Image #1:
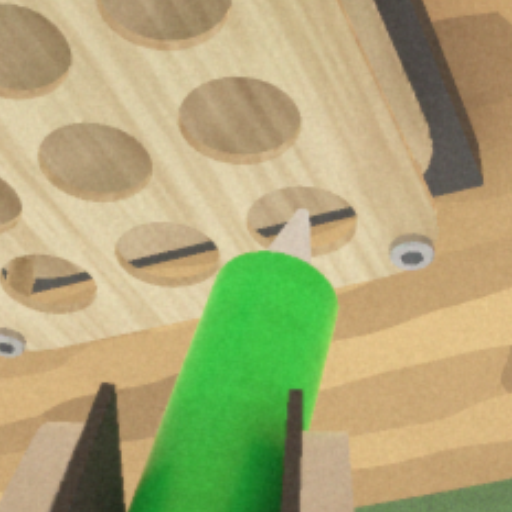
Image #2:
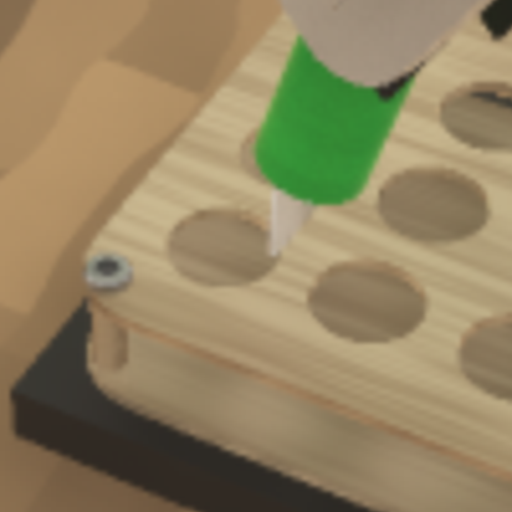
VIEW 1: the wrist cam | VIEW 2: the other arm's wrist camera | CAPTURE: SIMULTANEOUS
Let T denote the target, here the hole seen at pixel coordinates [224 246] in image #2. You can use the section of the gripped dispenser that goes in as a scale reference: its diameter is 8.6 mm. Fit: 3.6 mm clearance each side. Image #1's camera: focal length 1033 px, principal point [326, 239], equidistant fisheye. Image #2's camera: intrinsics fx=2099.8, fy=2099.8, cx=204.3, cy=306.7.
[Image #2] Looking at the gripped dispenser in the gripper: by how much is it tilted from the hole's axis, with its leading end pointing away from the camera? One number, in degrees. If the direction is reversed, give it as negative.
+1
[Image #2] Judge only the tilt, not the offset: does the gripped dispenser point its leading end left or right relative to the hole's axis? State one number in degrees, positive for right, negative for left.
-15
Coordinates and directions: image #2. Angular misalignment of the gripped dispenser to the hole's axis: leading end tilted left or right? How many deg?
Left, 15 degrees
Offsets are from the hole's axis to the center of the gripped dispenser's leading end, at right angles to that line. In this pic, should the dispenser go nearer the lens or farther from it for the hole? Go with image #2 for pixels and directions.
Farther
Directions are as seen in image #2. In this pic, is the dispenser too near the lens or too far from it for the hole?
Too near
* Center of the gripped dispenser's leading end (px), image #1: [302, 213]
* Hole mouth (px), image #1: [301, 223]
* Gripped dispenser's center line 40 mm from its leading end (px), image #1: [228, 449]
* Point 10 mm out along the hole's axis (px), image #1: [300, 279]
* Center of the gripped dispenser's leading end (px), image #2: [272, 251]
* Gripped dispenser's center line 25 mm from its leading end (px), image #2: [331, 114]
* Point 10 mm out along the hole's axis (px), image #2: [225, 192]
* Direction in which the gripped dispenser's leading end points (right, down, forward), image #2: [-0.27, 0.65, 0.71]
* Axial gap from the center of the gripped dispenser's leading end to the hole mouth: 7 mm
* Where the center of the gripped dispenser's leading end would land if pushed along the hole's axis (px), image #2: [271, 286]
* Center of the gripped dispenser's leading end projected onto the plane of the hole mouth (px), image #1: [303, 176]
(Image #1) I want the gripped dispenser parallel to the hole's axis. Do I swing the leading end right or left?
Left
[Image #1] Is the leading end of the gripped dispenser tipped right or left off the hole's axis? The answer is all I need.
Right
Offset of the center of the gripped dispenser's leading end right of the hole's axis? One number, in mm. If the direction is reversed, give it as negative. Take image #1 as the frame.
0
